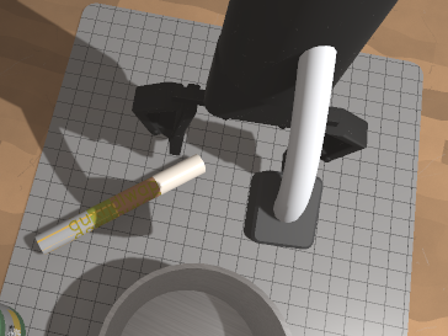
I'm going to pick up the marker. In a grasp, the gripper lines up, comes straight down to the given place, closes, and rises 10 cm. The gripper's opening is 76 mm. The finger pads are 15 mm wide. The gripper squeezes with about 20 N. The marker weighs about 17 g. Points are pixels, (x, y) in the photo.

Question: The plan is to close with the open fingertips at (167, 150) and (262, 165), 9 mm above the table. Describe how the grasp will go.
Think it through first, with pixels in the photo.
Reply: Way in: clear.
The fingers overlap it by 8 mm from their tips.
They only catch its edge, so the first finger pushes it aside.
Answer: A finger catches its edge, and pushes it aside.
